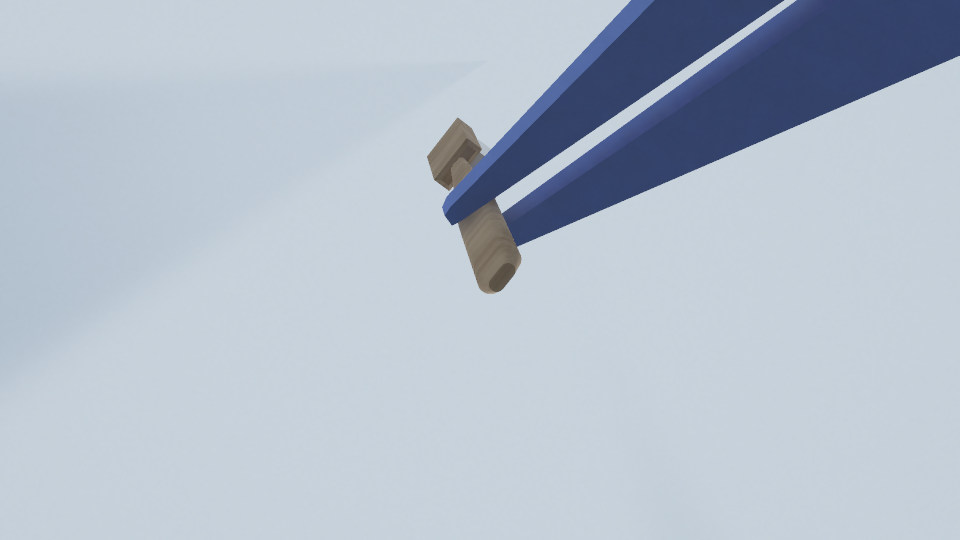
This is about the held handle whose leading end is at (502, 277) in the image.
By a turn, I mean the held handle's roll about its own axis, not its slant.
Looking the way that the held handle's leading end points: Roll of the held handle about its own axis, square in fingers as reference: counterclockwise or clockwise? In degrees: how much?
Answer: Clockwise, 17°

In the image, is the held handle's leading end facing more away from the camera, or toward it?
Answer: Toward
